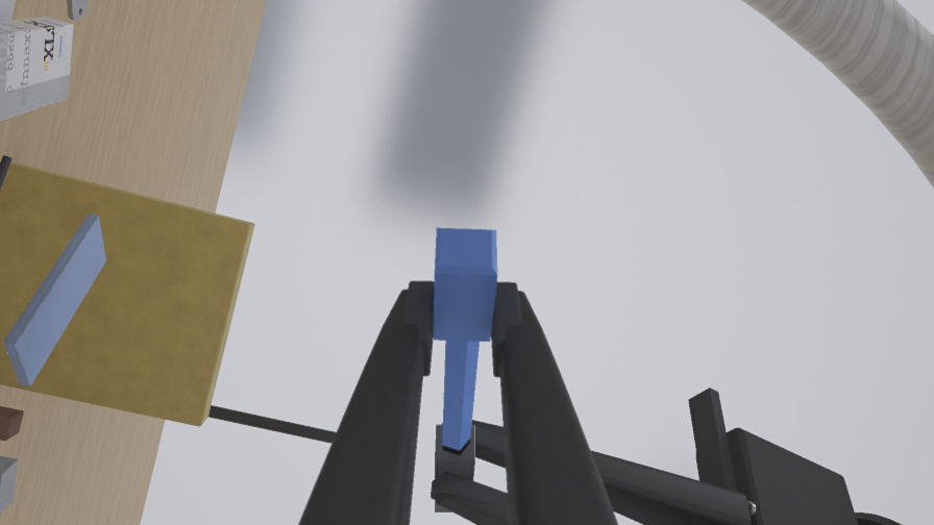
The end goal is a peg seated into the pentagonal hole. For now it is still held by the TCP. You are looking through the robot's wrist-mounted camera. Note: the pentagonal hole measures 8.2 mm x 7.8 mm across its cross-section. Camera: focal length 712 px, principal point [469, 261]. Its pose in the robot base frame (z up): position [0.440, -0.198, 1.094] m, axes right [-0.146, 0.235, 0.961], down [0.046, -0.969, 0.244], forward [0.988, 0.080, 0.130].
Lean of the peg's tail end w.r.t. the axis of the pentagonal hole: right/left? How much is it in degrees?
0 deg

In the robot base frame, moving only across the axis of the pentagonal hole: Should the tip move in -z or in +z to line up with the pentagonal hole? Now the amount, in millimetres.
0.0 mm

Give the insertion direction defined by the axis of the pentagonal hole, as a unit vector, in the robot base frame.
[0.79, -0.57, 0.22]

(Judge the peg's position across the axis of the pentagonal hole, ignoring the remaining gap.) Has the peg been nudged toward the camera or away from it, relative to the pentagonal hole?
Toward it

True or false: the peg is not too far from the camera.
True

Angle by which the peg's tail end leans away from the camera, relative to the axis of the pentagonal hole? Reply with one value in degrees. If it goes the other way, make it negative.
1

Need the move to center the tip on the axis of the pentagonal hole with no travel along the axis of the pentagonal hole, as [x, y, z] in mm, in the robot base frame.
[1.4, 2.0, 0.0]
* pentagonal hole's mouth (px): [455, 441]
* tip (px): [455, 436]
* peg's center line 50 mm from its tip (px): [461, 324]
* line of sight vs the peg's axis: 27 deg
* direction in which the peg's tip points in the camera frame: [-0.04, 0.66, 0.75]
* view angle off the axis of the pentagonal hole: 26 deg
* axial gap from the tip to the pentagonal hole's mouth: 7.7 mm
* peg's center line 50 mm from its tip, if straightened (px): [459, 327]
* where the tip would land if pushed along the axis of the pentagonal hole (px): [454, 449]
